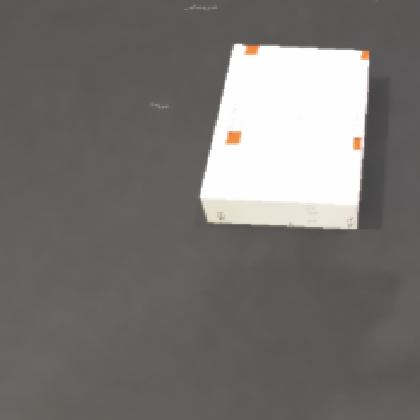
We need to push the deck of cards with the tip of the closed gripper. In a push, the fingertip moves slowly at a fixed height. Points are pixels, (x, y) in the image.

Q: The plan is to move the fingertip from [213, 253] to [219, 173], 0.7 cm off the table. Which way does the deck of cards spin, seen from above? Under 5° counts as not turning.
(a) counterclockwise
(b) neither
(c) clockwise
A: c

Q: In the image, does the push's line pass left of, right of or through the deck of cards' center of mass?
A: Left of it

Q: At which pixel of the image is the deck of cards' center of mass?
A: [292, 132]

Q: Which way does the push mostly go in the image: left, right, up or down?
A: up
